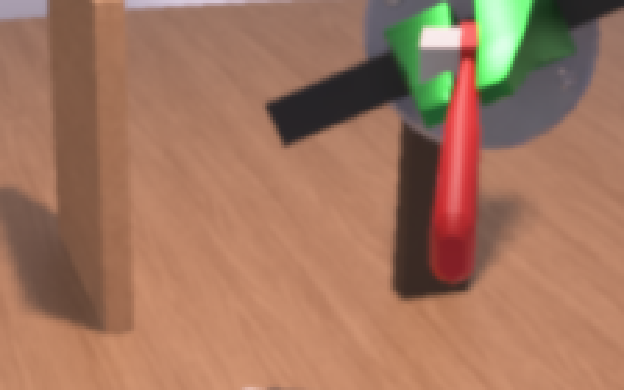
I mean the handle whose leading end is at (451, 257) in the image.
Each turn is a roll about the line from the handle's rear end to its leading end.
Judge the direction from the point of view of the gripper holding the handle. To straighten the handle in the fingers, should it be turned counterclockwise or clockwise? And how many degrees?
23.9 degrees clockwise
